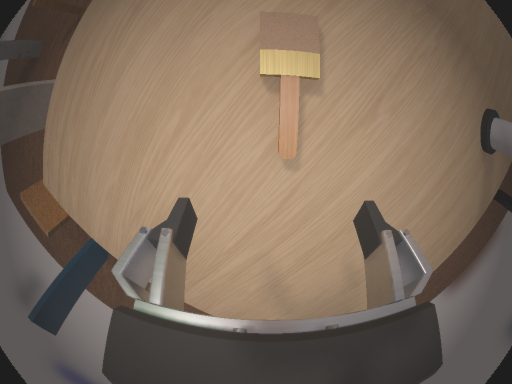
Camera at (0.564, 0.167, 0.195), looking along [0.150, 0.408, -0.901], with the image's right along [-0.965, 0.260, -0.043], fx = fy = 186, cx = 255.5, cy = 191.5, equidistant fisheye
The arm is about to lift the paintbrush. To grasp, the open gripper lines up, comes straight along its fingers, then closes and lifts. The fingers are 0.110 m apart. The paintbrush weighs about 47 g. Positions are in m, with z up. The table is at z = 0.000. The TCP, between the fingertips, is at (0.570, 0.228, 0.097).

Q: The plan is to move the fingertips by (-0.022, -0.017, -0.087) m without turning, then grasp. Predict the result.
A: It's held firmly, and lifts cleanly.
